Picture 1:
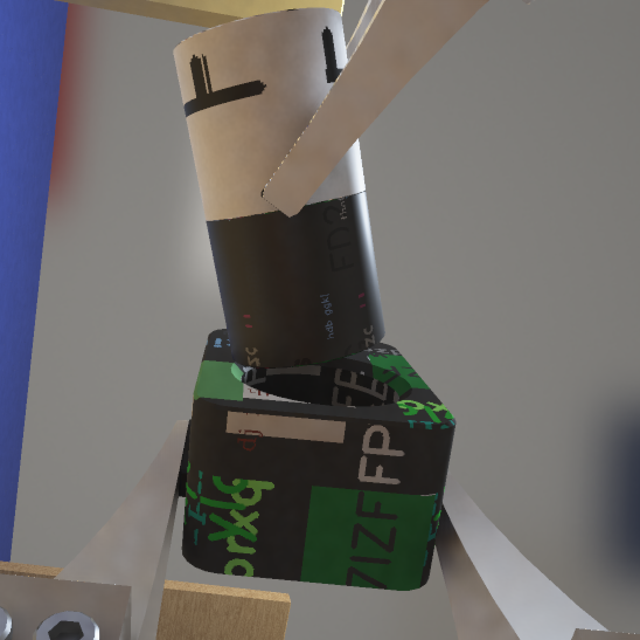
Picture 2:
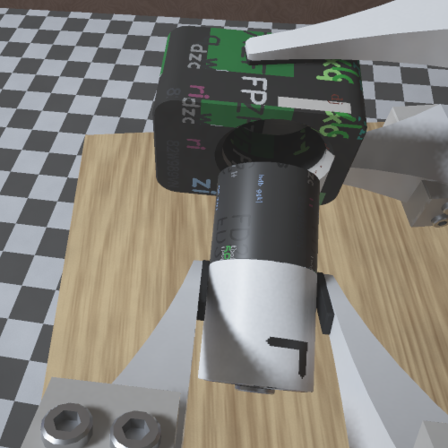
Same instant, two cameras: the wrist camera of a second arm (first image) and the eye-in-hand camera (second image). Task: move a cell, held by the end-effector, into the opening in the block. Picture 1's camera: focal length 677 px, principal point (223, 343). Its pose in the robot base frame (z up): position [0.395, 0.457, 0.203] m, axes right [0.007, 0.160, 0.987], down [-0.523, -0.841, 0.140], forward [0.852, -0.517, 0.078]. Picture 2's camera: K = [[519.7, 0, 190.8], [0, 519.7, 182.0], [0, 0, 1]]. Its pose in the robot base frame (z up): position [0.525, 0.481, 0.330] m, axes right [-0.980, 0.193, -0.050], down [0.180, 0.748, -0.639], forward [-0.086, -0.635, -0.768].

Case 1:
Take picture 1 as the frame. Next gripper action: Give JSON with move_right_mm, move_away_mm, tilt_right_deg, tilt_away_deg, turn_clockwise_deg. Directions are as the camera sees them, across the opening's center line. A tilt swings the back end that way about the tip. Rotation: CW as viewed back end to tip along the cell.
{"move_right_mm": 2.7, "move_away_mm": -0.5, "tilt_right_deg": 15, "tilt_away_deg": 2, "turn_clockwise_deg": 0}
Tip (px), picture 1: (307, 345)
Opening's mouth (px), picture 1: (320, 376)
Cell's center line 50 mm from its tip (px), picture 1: (255, 33)
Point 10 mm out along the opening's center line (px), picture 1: (327, 318)
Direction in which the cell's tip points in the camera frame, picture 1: [0.19, 0.96, 0.23]
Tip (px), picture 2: (268, 179)
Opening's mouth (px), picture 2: (273, 158)
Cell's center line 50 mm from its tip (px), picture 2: (254, 386)
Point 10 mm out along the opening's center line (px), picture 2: (272, 190)
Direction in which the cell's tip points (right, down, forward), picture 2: [0.11, -0.94, 0.33]
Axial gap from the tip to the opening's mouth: 5.0 mm
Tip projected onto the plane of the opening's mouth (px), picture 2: (268, 164)
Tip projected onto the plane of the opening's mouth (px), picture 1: (304, 373)
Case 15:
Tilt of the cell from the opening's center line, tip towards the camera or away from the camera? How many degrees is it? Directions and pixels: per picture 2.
Towards, 15.3 degrees
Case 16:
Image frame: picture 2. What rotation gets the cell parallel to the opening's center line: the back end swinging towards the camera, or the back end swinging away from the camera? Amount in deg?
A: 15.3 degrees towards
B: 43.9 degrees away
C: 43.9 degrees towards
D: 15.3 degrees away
A
